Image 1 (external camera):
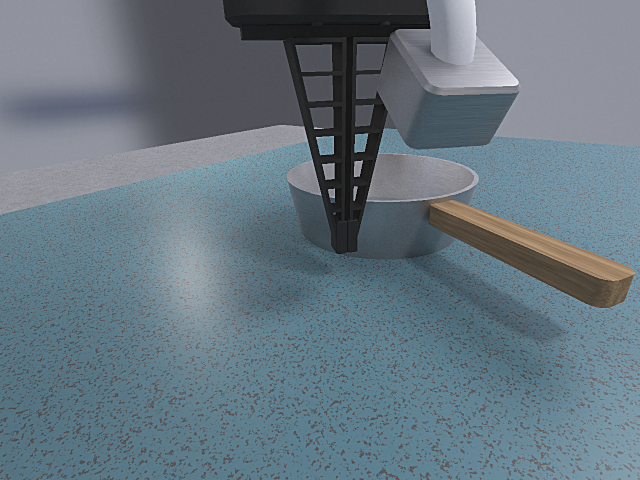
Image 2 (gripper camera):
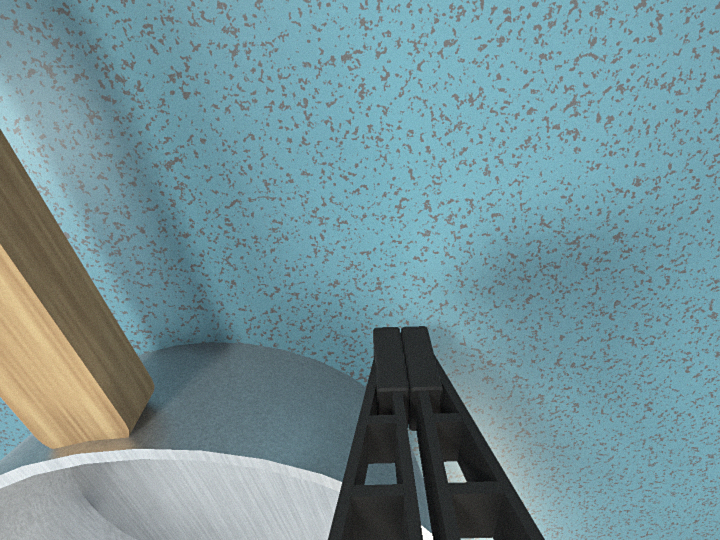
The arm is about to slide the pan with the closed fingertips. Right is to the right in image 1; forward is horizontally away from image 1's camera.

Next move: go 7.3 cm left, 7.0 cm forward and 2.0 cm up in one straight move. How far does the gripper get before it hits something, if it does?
All the way
